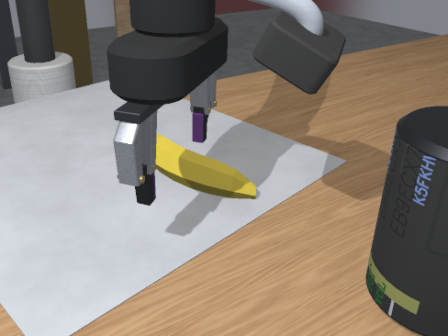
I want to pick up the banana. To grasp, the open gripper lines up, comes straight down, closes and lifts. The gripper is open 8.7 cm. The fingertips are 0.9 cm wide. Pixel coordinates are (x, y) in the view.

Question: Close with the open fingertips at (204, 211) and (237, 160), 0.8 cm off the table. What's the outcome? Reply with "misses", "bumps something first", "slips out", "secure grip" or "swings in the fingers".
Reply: secure grip
